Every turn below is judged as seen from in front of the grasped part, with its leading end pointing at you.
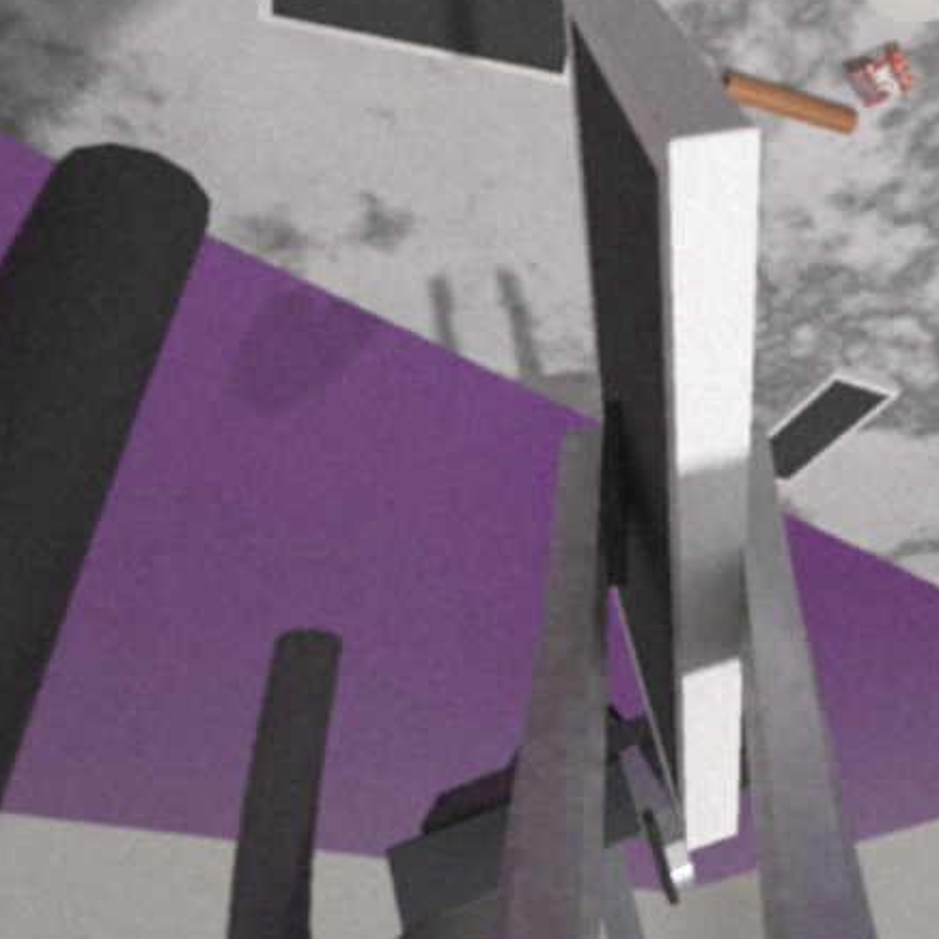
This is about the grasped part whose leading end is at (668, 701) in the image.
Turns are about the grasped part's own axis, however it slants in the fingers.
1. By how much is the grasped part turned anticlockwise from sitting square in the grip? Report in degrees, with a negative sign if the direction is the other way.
-14.1
